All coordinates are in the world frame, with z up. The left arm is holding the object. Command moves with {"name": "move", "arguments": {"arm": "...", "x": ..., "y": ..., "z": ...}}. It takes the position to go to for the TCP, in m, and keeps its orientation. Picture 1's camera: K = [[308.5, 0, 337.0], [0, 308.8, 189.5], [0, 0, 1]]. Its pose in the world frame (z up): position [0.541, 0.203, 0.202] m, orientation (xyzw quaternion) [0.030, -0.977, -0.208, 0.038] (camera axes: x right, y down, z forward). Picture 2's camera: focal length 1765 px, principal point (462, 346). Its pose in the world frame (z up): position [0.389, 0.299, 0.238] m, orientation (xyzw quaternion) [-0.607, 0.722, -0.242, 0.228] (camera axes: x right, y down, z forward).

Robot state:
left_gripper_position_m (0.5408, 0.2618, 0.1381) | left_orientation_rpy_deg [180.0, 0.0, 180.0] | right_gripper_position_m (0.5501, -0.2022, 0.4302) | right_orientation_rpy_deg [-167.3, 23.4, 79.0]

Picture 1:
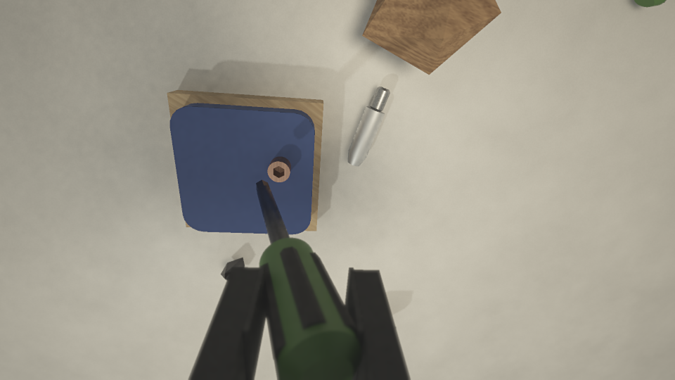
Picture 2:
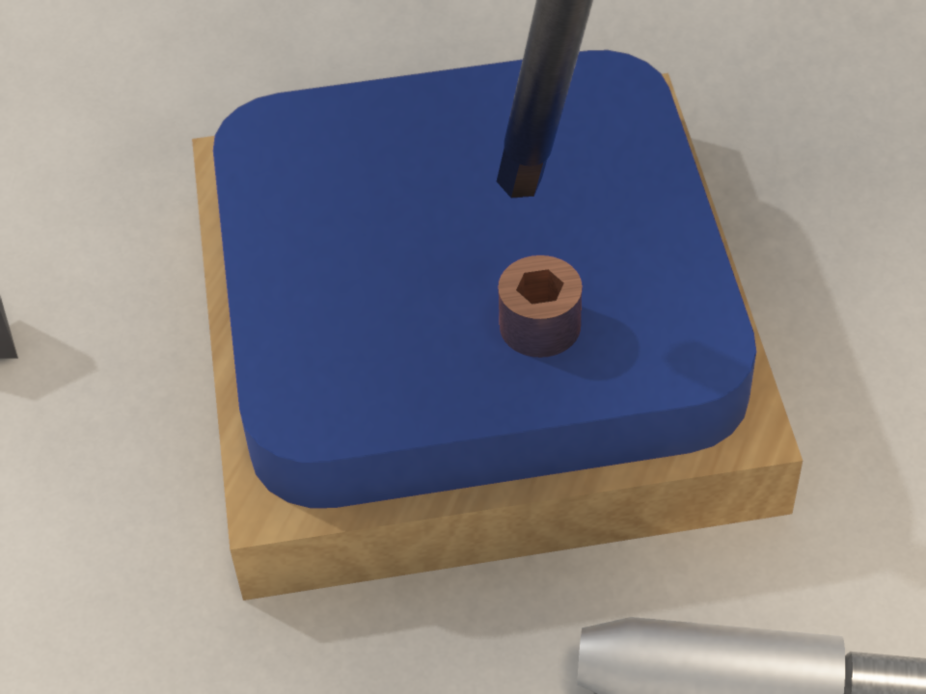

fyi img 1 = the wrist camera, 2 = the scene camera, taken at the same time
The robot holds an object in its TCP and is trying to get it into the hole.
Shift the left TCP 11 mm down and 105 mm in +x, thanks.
{"name": "move", "arguments": {"arm": "left", "x": 0.6458, "y": 0.2618, "z": 0.1271}}

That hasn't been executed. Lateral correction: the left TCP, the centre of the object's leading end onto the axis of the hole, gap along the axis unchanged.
{"name": "move", "arguments": {"arm": "left", "x": 0.5339, "y": 0.2600, "z": 0.1381}}
